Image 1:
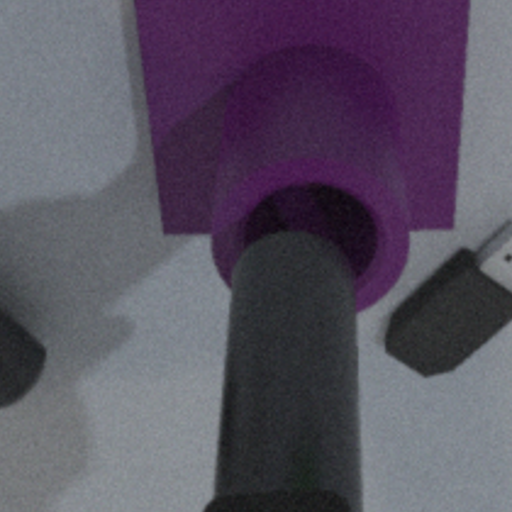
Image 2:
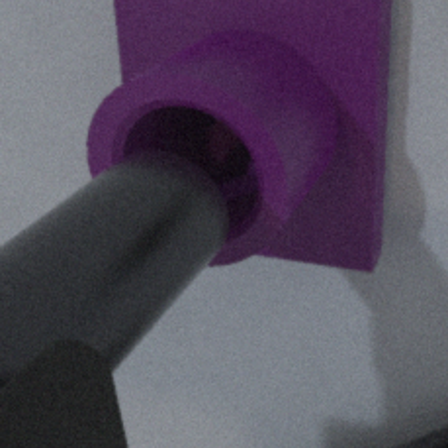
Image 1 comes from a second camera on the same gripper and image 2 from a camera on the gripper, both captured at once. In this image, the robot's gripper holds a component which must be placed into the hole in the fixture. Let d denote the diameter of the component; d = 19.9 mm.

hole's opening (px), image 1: [310, 245]
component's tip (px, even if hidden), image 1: [293, 275]
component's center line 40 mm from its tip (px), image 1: [289, 449]
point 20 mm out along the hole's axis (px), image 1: [309, 320]
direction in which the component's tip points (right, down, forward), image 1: [0.02, -0.68, 0.73]
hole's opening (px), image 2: [188, 175]
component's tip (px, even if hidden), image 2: [171, 206]
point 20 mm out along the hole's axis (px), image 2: [143, 215]
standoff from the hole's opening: 0.84 cm
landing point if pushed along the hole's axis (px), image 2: [189, 190]
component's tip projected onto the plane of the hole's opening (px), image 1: [294, 245]
